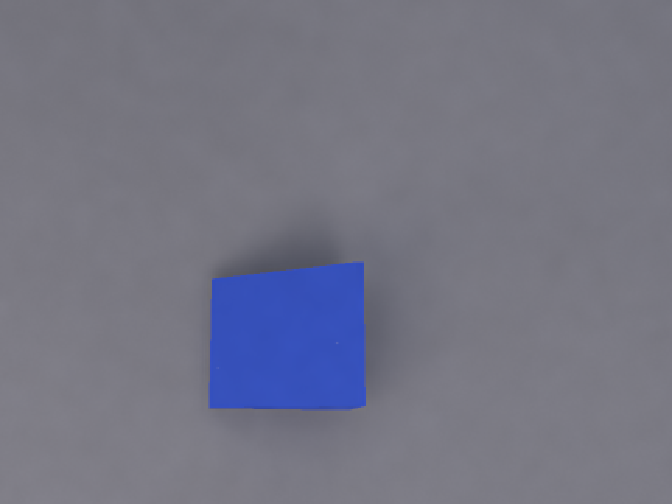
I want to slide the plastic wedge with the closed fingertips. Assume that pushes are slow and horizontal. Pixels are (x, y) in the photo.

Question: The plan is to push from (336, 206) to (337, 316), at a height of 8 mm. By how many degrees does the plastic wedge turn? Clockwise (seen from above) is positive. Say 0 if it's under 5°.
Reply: 20
